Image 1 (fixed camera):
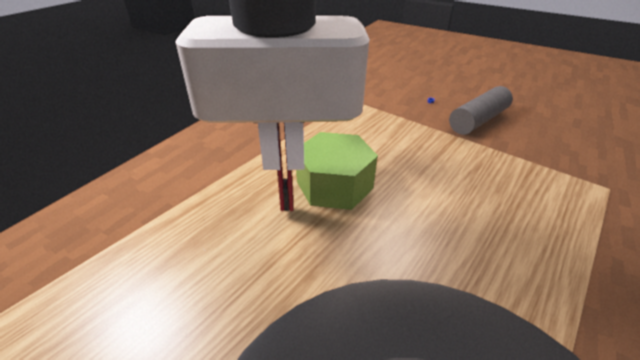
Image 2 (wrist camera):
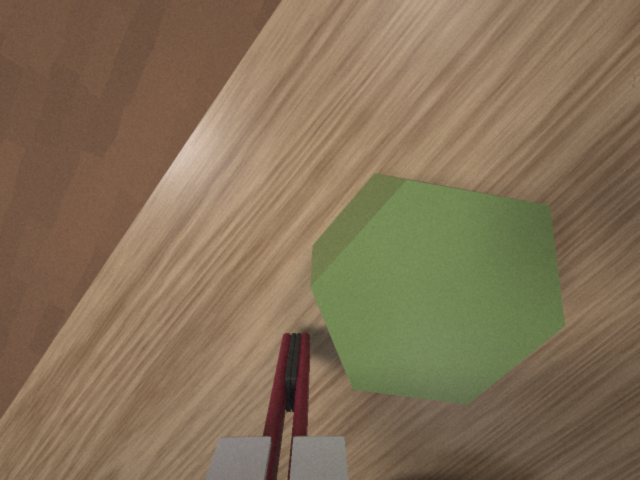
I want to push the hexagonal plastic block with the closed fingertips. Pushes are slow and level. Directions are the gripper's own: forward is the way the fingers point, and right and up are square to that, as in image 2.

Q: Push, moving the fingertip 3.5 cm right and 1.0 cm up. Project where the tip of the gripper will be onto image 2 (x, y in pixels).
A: [371, 329]

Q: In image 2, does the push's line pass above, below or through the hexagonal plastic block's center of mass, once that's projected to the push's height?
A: Below it

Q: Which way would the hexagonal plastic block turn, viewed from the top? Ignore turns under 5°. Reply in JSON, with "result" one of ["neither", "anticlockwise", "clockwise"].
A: {"result": "anticlockwise"}
